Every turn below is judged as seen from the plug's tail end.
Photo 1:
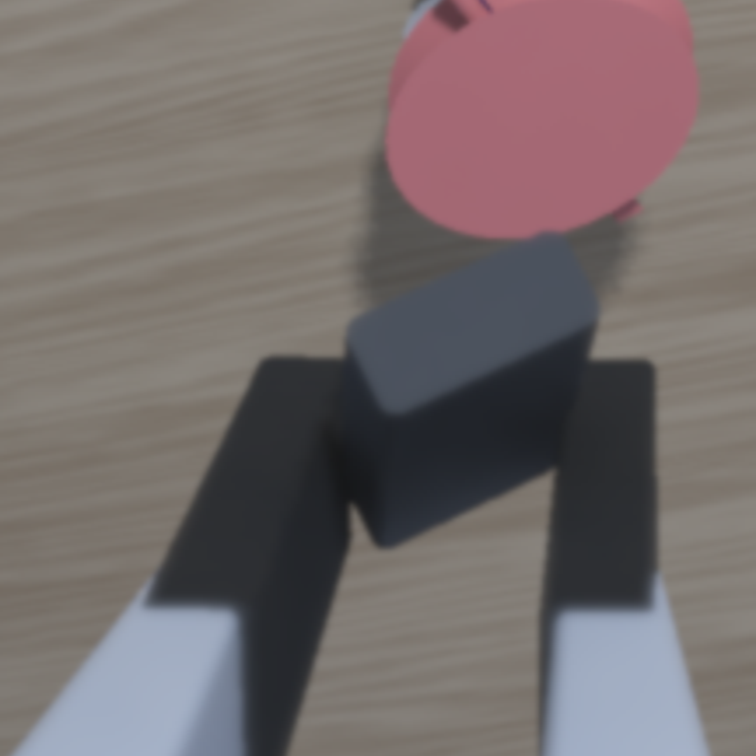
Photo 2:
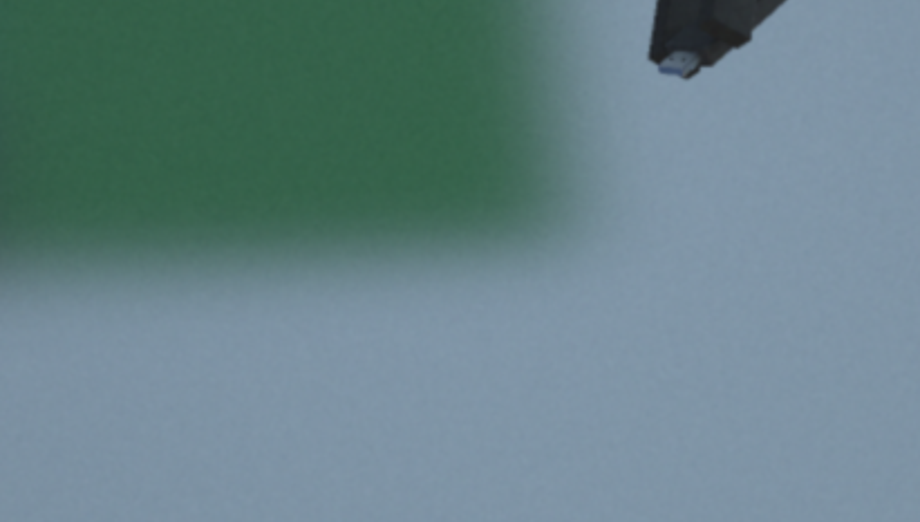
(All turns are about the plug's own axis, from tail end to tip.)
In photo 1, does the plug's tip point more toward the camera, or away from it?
Away

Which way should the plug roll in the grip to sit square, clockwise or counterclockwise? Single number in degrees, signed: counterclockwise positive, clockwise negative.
-28

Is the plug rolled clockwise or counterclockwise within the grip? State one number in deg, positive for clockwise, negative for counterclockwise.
-28
